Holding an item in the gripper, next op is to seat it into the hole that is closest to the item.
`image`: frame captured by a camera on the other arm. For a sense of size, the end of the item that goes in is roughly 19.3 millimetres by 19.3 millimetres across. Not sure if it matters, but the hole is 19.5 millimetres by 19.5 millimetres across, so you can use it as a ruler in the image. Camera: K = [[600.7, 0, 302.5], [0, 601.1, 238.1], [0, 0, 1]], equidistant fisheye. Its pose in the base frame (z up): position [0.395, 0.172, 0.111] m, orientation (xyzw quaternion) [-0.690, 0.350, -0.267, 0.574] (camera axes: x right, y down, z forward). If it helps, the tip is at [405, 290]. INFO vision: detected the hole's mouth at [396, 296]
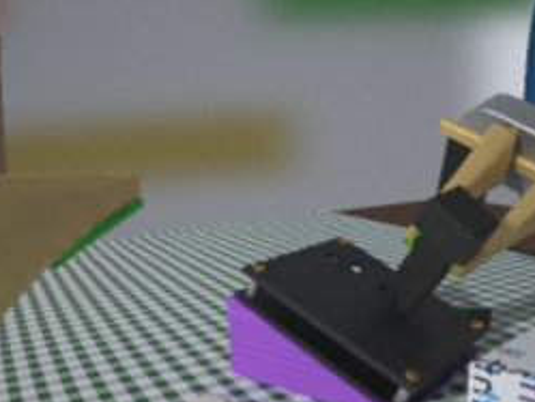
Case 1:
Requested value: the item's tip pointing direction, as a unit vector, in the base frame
[0.16, 0.62, -0.77]
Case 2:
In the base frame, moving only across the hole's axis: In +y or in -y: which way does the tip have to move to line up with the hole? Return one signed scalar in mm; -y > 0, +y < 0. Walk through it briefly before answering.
Move right ≈ -2.9 mm, along [0.34, -0.86, -0.37]
Move away from the camera ≈ -2.6 mm, along [0.94, 0.31, 0.14]
y: -2.9 × -0.86 + -2.6 × 0.31 = 1.7 mm
Answer: -1.7
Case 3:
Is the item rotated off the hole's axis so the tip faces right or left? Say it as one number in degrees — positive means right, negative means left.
-11
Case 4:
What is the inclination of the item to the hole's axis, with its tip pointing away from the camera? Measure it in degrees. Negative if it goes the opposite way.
14
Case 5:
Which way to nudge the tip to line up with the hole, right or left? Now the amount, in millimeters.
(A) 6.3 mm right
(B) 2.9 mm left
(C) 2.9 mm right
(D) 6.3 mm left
B
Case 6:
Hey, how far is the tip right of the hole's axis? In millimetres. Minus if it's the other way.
2.9
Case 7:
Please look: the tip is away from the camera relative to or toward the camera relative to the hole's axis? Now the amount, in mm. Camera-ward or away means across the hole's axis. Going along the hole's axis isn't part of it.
Unclear from this view: probably between 5.0 mm toward and 5.0 mm away. A closer look or another angle would help.
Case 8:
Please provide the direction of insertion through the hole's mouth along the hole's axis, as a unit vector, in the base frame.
[0.00, 0.40, -0.92]
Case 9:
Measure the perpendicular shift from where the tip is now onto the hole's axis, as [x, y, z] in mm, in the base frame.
[-3.5, 1.7, 0.7]
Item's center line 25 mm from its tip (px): [430, 258]
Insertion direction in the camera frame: [-0.28, 0.86, 0.42]
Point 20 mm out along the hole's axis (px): [411, 263]
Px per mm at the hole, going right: 2.0
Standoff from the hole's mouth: 3.7 mm
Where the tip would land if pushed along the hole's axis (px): [402, 297]
